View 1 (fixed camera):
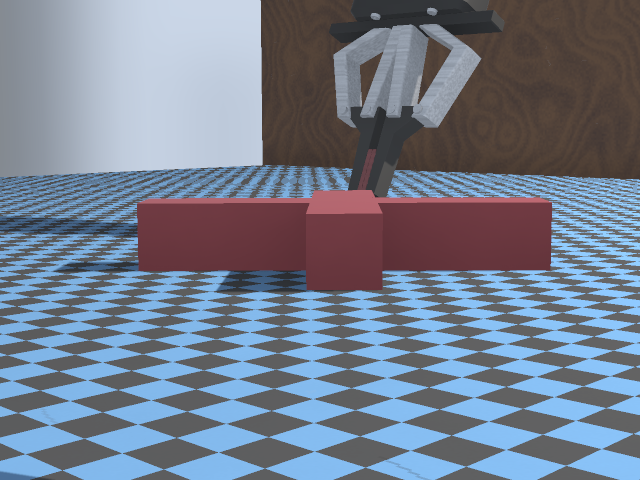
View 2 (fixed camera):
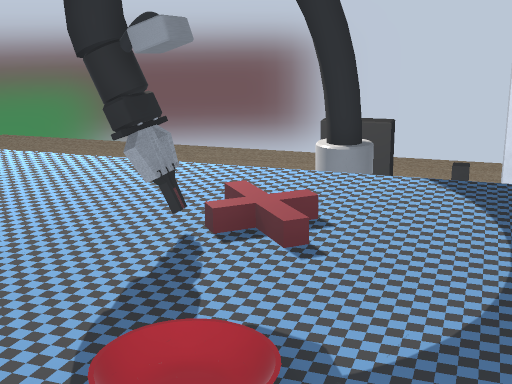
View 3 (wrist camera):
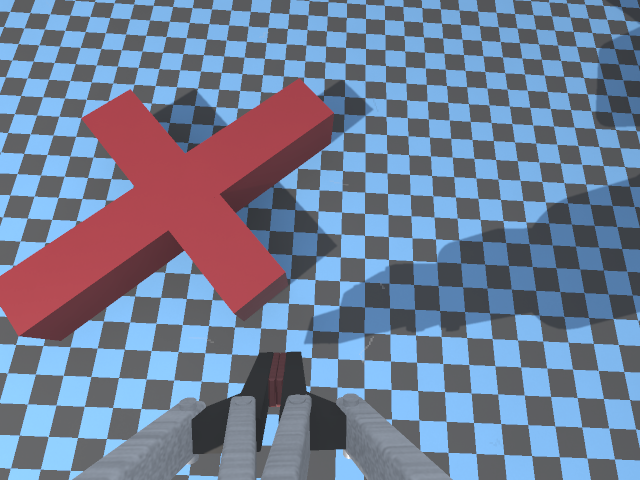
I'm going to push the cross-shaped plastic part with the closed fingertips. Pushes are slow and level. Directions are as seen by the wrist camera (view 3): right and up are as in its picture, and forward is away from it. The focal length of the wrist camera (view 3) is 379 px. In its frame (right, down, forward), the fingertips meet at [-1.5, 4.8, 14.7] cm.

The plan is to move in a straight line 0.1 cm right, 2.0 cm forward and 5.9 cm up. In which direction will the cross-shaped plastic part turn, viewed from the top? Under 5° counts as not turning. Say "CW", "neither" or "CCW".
CCW
